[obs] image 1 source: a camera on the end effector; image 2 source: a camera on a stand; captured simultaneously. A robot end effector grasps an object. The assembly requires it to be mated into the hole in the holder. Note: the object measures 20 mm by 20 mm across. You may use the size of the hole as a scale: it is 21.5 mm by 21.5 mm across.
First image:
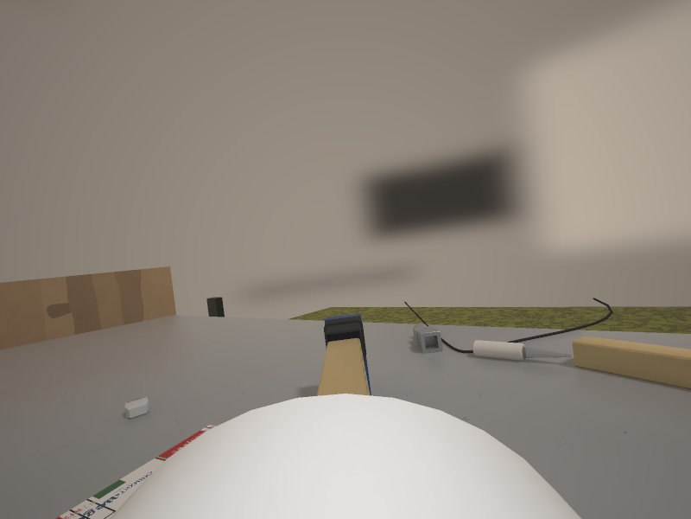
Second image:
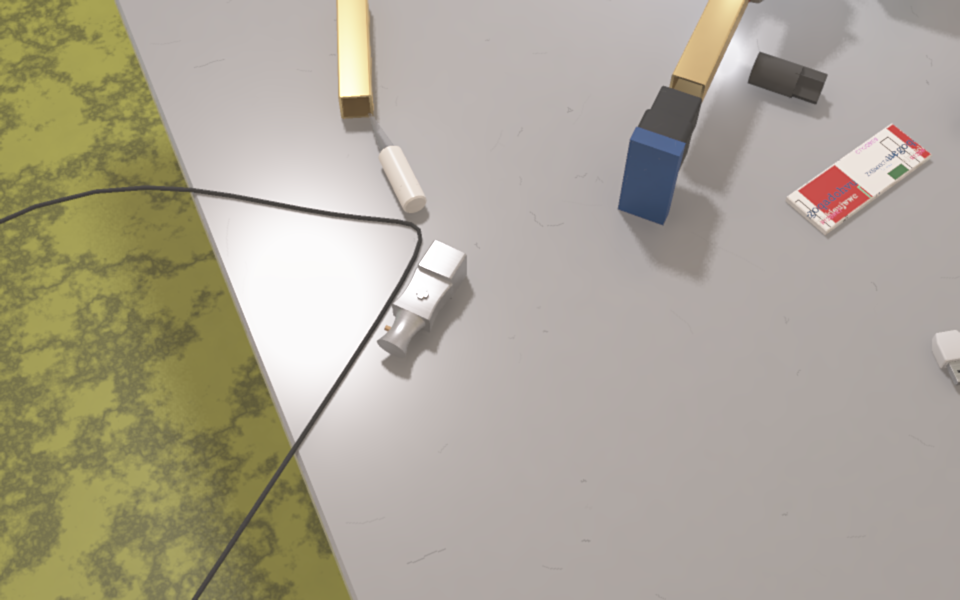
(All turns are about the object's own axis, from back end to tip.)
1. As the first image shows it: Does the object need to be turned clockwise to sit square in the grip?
Yes
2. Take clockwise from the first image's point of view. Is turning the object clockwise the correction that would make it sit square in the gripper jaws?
Yes
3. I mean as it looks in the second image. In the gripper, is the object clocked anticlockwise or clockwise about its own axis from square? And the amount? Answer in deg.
Clockwise, 7°
